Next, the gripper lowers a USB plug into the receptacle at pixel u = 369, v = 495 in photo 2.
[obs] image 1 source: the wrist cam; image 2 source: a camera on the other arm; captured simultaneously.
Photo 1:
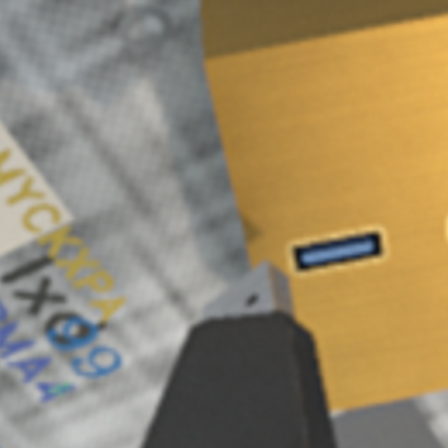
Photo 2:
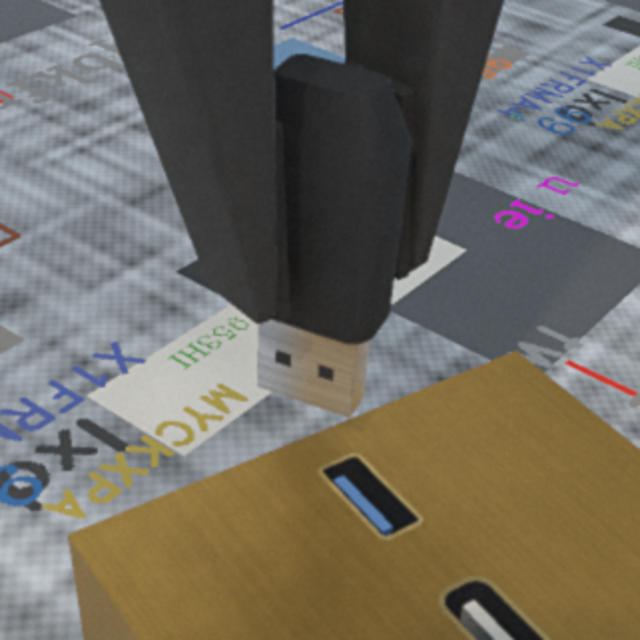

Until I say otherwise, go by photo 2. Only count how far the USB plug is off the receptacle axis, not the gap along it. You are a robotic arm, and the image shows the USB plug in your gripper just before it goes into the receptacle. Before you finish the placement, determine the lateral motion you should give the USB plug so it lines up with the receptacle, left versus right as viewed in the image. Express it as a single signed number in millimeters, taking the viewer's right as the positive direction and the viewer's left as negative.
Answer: +7.8 mm
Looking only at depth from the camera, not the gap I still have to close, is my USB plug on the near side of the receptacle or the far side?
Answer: It's on the far side.
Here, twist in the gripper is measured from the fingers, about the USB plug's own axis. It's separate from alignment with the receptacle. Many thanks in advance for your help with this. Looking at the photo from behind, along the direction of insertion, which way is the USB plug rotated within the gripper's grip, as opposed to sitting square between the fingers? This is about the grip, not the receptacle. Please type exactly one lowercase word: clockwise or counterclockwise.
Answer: counterclockwise
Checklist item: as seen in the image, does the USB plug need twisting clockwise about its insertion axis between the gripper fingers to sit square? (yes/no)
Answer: Yes
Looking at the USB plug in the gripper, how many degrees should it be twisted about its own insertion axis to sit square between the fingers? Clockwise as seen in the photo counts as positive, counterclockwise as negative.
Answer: 31°
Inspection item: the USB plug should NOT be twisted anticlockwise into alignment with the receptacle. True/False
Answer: True
